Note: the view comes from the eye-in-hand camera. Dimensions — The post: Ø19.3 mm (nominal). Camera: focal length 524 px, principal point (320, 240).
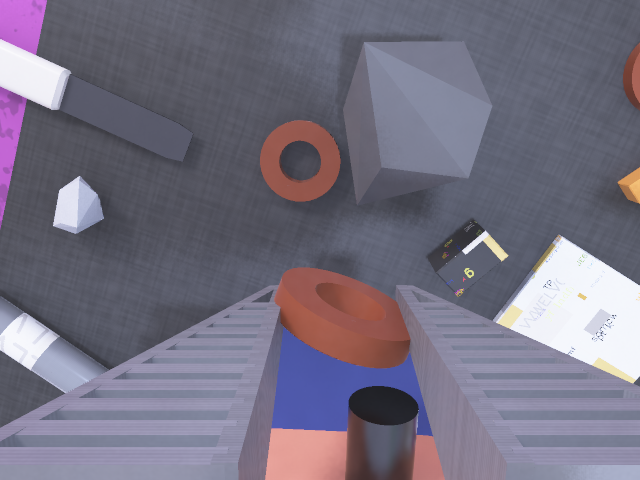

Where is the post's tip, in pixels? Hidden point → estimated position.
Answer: (383, 404)

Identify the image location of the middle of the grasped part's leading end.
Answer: (340, 326)

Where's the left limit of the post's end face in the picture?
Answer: (348, 401)

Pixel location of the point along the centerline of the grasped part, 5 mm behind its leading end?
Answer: (346, 310)

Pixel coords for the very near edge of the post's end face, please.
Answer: (383, 425)

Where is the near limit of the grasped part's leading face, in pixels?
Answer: (335, 359)

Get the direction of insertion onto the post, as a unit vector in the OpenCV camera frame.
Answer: [-0.03, 0.96, 0.26]

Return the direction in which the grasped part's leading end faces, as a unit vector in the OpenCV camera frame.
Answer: [-0.35, 0.90, 0.25]

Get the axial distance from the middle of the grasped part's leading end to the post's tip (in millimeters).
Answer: 21.2 mm

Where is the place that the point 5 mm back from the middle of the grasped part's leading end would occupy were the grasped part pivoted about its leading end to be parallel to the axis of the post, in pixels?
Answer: (340, 309)

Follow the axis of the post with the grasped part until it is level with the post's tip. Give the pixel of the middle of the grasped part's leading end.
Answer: (337, 395)

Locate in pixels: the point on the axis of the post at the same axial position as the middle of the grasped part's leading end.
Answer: (388, 333)

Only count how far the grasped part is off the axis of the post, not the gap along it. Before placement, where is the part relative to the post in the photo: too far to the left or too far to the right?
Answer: It's too far to the left.

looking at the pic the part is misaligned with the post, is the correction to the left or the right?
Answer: to the right

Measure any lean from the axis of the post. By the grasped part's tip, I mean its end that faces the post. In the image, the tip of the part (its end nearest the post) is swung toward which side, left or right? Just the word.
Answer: left

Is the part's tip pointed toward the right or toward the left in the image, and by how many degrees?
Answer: Toward the left, 19°

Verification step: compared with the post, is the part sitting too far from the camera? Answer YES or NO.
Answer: YES

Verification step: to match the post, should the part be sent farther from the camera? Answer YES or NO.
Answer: NO
